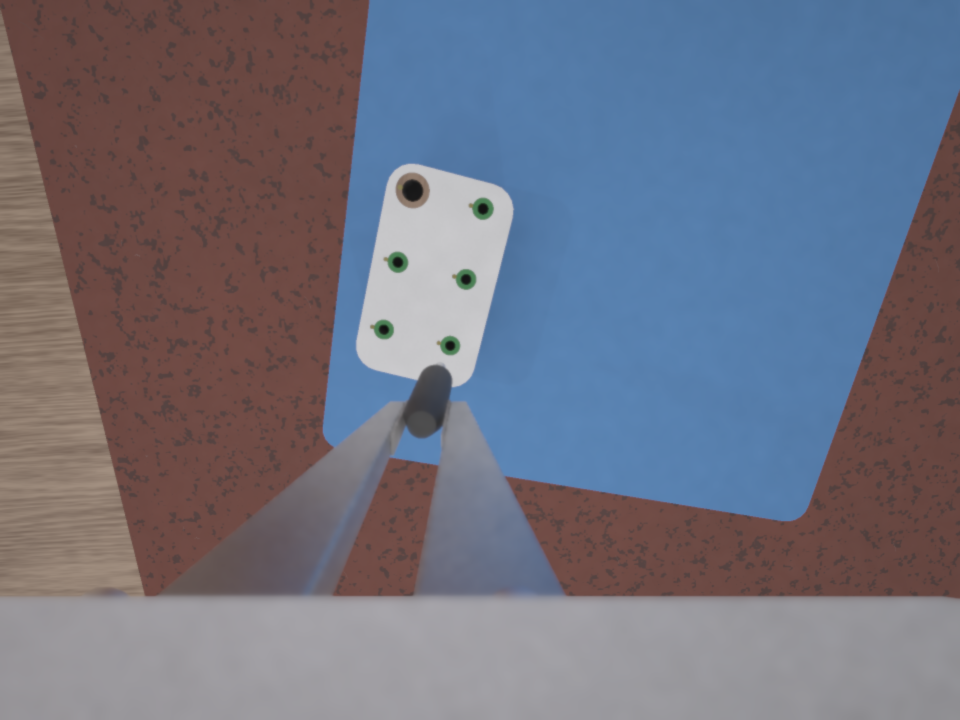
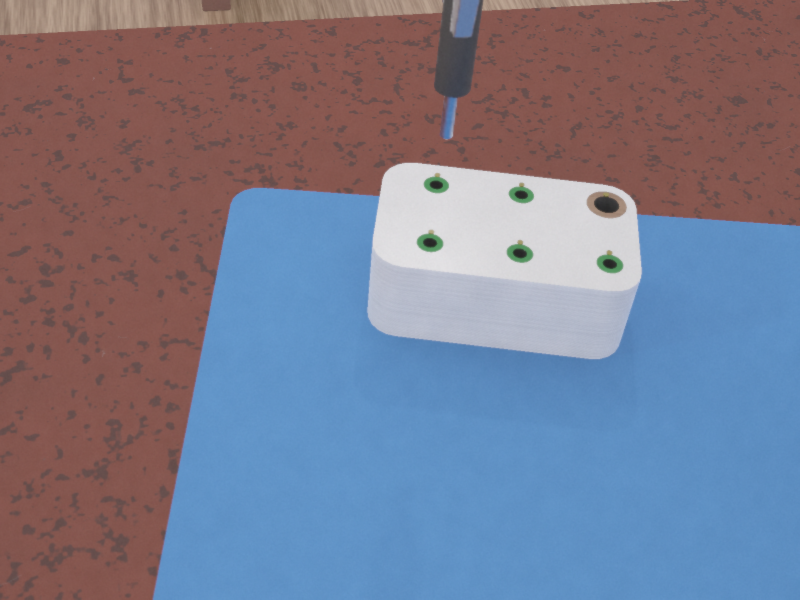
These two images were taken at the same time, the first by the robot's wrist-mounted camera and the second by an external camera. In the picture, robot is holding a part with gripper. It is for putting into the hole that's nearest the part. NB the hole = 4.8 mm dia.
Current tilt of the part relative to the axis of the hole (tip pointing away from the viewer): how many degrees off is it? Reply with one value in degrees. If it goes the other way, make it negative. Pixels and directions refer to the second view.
0.0
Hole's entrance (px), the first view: (450, 345)
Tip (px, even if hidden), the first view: (440, 367)
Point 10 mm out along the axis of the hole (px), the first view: (448, 350)
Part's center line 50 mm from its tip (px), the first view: (424, 415)
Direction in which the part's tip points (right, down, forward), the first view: [0.00, -0.23, 0.97]
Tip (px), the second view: (446, 136)
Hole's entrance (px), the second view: (430, 242)
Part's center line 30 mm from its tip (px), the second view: (456, 51)
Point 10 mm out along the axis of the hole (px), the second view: (432, 220)
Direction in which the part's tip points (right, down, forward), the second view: [-0.07, 0.69, 0.72]
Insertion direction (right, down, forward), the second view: [-0.07, 0.69, 0.72]
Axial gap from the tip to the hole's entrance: 43 mm
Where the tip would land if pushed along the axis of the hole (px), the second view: (432, 240)
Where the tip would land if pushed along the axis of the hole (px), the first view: (447, 343)
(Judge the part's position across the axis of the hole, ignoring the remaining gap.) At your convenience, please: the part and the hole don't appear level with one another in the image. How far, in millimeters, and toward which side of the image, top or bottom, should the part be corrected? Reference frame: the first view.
Toward the bottom, 1 mm
